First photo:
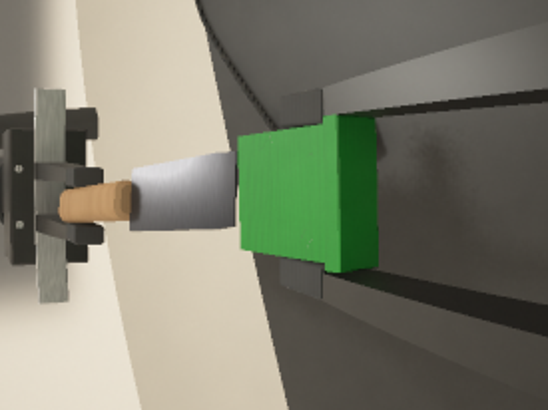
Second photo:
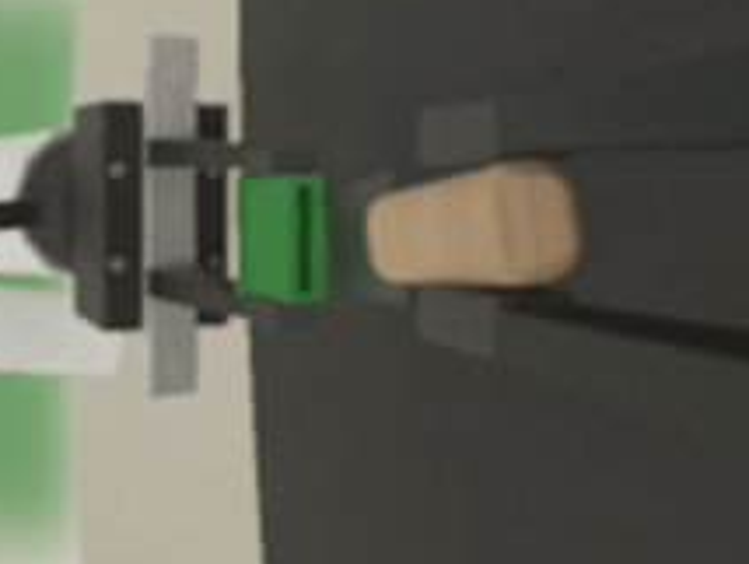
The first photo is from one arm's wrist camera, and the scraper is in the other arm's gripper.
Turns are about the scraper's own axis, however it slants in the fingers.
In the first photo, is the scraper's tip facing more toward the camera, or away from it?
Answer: Toward
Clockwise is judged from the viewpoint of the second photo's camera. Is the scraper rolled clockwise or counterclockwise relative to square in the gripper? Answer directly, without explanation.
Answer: Counterclockwise
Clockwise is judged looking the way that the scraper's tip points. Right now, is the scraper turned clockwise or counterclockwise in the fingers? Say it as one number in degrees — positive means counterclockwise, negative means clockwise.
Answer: 7
